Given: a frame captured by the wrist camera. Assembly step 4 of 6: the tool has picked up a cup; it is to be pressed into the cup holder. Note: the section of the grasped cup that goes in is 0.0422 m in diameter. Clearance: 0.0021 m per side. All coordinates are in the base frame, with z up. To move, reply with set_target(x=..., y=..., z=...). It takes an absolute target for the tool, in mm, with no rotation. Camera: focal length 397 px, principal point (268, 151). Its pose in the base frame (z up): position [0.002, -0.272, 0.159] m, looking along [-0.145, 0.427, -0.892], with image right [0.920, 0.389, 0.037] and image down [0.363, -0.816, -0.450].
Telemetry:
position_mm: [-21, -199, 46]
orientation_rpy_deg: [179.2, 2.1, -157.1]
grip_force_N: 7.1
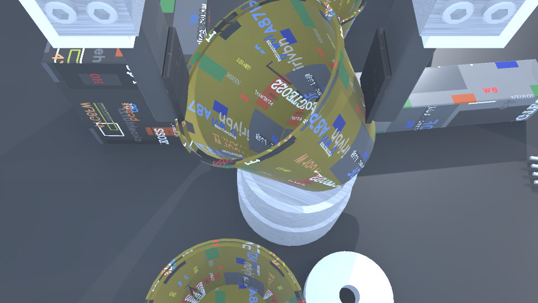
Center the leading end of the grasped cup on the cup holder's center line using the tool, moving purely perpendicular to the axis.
set_target(x=-29, y=-200, z=46)
